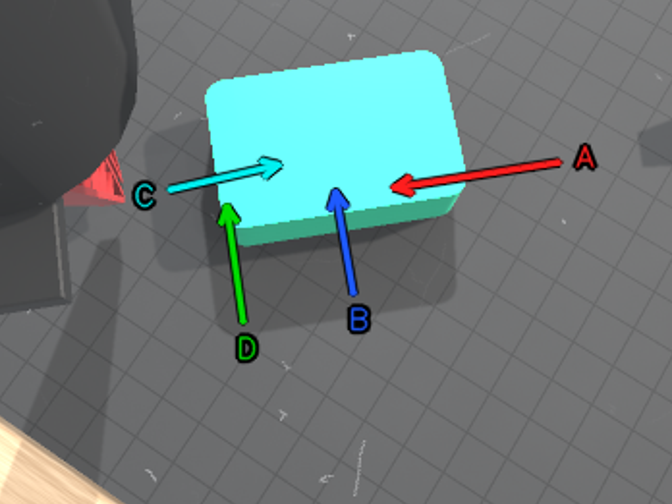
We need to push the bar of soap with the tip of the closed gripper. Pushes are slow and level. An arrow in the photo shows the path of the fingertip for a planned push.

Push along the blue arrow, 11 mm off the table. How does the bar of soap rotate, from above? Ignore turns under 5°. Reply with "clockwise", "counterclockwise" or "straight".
straight
